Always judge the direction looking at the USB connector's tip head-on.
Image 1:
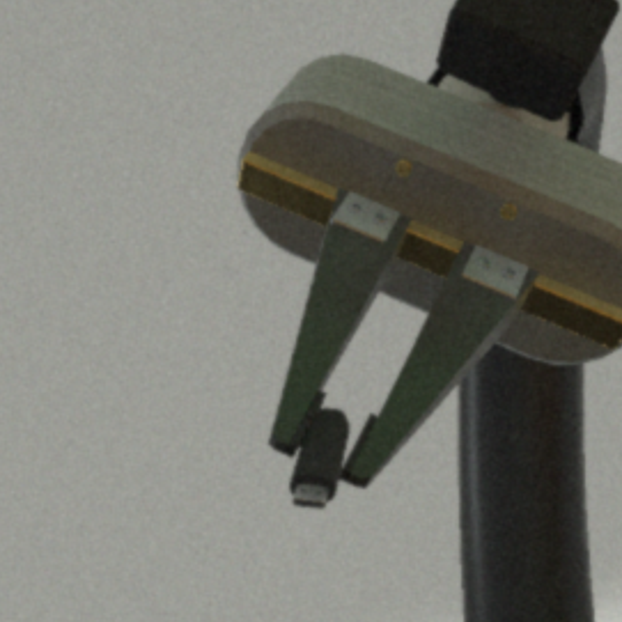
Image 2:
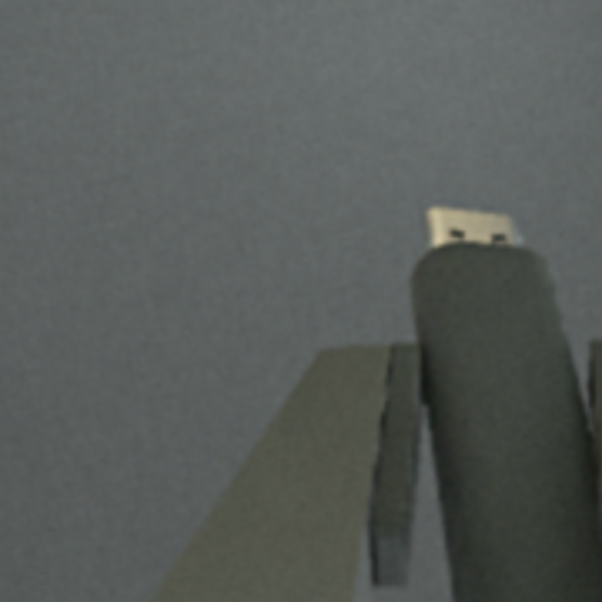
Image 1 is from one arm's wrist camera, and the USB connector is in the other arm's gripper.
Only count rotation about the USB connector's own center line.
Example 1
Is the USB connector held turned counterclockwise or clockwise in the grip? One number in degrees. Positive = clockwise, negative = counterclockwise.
-16

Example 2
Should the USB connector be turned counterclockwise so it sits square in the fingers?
no
